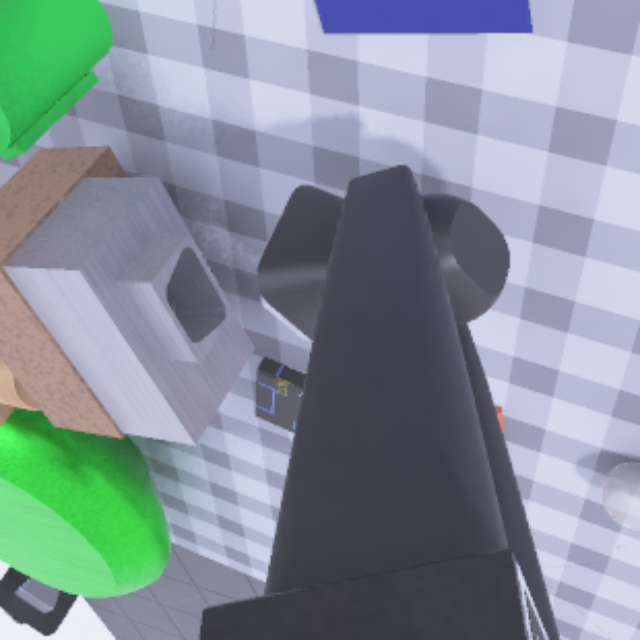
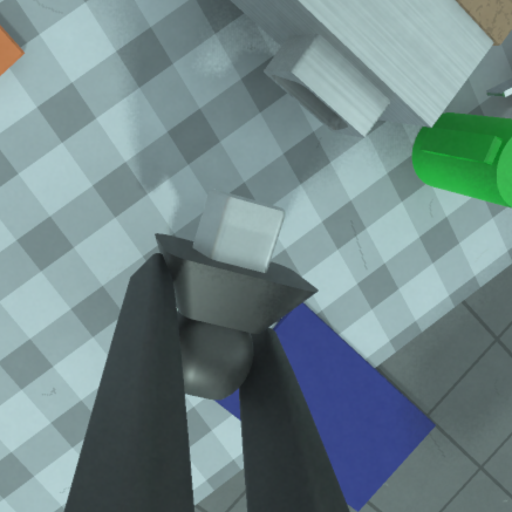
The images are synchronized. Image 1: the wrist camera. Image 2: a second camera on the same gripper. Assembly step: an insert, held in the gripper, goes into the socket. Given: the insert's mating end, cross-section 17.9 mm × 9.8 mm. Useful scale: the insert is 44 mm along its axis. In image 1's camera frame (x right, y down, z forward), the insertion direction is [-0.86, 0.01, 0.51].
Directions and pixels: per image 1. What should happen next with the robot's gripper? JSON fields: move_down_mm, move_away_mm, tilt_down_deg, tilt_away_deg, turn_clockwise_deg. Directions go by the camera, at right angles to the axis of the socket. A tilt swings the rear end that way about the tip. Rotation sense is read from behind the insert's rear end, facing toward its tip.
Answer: {"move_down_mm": 0.8, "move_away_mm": 1.6, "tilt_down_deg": 13, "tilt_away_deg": 16, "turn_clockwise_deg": 8}
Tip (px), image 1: (292,302)
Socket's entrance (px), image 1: (194,299)
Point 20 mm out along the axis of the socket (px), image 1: (277,305)
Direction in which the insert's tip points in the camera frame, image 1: [-0.69, 0.27, 0.67]
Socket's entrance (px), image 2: (313,104)
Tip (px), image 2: (252,201)
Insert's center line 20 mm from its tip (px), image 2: (225,287)
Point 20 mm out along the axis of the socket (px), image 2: (258,180)
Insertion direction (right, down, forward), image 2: [0.58, -0.81, -0.06]
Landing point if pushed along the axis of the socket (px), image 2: (319,109)
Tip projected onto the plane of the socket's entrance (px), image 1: (189,295)
